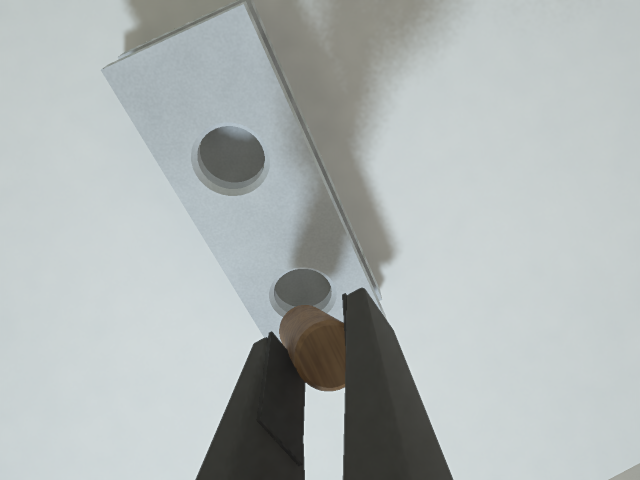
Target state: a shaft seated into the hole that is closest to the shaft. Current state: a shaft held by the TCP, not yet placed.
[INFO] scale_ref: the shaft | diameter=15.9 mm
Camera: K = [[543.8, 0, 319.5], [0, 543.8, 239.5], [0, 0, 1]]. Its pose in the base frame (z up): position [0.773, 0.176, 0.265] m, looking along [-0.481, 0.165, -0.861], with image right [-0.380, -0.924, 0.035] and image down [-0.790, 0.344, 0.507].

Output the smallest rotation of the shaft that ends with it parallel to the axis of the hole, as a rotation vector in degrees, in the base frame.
[-19, -28, 0]
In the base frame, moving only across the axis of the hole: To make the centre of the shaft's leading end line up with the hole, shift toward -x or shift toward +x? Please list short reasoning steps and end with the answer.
Move to the right ≈ -0.3 mm, along [-0.38, -0.92, 0.00]
Move away from the viewer ≈ -2.5 mm, along [-0.92, 0.38, 0.00]
x: -0.3 × -0.38 + -2.5 × -0.92 = 2.4 mm
Final answer: +x
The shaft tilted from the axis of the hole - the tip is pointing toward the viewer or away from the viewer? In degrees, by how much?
Away, 33°
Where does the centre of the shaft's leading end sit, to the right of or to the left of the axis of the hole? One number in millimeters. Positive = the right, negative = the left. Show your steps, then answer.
Tip at (304,330), hole at (302,295)
Gap along the axis ≈ 14.6 mm
Pushed straight in, it lands at (303,301)
Its miss has a component of 1.0 px to the right
Scale that way ≈ 3.01 px/mm
Offset = 1.0 / 3.01 = 0.3 mm
Final answer: 0.3
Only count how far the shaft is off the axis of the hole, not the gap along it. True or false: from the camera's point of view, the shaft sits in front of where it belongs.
False
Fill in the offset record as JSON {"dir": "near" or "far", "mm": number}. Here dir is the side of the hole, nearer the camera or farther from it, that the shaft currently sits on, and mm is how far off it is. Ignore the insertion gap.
{"dir": "far", "mm": 2.5}
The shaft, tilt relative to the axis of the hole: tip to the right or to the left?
Left
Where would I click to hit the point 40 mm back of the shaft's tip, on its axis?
(324,350)
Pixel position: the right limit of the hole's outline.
(331,295)
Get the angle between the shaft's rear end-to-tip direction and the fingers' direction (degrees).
31°
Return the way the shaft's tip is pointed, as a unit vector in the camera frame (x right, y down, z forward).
[-0.15, 0.04, 0.99]
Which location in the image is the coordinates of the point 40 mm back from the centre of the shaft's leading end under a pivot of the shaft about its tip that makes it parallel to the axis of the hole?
(306,435)
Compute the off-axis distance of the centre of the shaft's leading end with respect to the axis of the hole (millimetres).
2.5 mm
